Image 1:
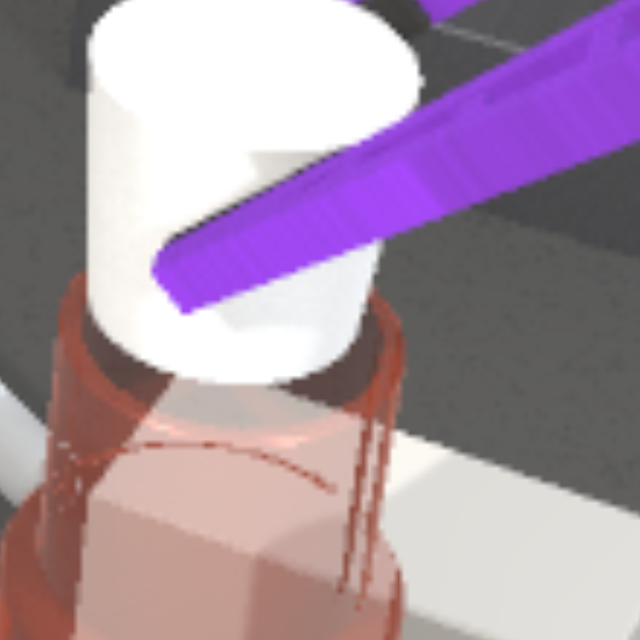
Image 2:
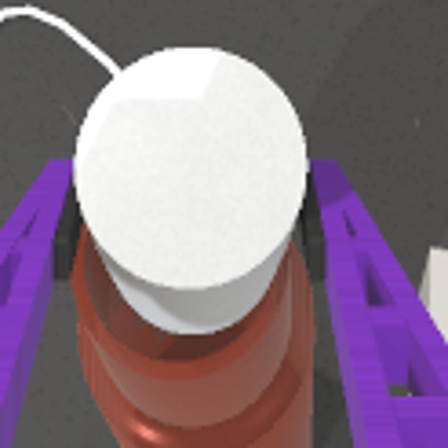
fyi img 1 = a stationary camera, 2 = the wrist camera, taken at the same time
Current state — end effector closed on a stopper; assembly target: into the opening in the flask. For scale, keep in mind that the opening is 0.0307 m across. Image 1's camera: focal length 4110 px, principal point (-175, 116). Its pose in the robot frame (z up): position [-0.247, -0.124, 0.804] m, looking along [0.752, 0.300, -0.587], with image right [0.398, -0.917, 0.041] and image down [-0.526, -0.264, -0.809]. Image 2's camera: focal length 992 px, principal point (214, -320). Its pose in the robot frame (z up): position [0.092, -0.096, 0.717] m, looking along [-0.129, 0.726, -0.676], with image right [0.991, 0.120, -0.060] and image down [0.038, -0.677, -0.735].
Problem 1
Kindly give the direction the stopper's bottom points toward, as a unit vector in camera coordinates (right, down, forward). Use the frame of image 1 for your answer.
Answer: [-0.05, 0.84, 0.54]

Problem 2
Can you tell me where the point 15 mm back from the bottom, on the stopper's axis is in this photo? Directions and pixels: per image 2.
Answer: (192, 196)

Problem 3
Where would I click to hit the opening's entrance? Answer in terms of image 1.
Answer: (231, 330)

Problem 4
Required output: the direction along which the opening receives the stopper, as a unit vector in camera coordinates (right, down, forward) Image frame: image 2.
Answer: [0.06, 0.73, 0.68]

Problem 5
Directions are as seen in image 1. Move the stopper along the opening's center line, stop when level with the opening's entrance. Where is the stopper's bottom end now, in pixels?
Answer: (222, 313)

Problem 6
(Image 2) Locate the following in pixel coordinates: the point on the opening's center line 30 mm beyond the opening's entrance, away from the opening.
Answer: (161, 169)

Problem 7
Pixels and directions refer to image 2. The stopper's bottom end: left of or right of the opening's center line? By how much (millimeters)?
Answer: 3 mm right

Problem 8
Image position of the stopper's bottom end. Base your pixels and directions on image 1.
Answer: (223, 303)

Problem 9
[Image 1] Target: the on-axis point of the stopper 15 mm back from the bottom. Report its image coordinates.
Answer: (239, 180)

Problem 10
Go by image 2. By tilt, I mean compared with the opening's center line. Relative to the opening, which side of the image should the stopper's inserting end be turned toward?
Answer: Right

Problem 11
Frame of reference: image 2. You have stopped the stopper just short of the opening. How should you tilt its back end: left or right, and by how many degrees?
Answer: Left, 3°

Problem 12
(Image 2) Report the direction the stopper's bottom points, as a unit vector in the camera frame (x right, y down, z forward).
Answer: [0.00, 0.74, 0.67]

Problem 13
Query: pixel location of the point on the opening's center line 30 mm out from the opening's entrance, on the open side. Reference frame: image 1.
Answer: (262, 88)

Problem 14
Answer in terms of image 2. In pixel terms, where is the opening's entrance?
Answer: (179, 247)

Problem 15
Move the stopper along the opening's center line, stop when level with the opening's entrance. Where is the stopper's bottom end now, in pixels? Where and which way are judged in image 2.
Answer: (194, 236)

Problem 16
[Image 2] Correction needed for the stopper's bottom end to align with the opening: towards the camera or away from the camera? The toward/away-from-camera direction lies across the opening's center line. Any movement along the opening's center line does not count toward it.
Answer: towards

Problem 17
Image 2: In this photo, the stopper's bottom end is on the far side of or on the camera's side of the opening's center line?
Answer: far side

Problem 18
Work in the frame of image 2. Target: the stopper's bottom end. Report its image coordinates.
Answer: (194, 233)
